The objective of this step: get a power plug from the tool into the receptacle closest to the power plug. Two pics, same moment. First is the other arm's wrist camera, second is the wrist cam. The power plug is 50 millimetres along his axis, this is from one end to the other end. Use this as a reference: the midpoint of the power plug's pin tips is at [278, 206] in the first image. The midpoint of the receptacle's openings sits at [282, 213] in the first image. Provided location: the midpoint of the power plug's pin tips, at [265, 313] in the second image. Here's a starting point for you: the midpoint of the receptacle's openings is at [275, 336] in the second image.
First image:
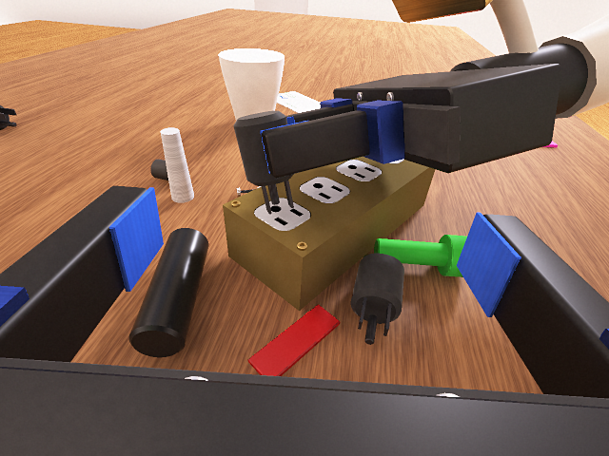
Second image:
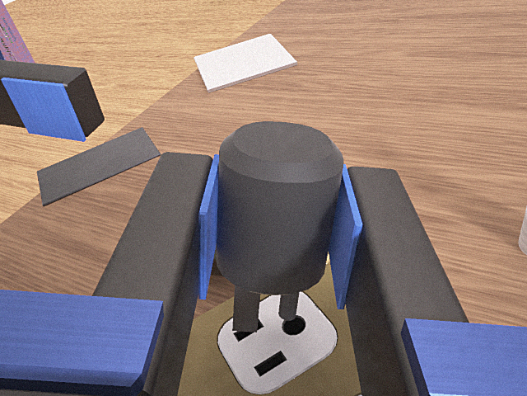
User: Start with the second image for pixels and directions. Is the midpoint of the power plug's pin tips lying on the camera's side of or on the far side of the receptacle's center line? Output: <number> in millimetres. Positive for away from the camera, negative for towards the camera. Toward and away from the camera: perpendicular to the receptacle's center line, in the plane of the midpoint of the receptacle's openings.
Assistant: 3.4
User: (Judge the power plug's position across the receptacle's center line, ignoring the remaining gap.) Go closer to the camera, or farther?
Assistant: Closer.
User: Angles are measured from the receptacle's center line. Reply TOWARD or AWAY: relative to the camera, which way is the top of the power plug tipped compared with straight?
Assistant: AWAY
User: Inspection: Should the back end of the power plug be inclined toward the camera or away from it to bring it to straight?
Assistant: The back end should be inclined 3.5° toward the camera.
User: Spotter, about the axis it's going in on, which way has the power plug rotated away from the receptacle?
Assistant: Clockwise
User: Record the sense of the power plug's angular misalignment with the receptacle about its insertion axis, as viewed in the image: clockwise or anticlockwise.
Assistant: clockwise
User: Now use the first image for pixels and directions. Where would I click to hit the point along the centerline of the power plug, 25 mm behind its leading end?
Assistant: [269, 163]
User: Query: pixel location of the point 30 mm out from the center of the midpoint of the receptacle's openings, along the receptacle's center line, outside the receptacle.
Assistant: [283, 166]
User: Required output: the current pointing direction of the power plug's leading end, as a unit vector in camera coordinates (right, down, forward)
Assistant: [0.17, 0.89, 0.42]
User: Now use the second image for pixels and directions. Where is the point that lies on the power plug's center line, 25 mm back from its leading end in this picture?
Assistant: [272, 237]
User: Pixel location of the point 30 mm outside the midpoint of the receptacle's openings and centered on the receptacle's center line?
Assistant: [250, 259]
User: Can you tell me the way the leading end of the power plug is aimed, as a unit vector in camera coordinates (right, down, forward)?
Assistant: [-0.07, 0.86, 0.51]
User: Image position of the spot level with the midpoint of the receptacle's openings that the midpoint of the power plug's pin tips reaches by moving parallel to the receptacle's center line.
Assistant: [269, 327]
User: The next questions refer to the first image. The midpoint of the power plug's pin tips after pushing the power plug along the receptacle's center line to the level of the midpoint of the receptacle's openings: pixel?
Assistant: [278, 215]
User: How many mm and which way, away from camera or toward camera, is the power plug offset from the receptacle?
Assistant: 2.4 mm toward the camera.
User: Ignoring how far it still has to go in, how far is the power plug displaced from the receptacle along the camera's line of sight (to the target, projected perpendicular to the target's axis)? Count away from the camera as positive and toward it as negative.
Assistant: -2.4 mm
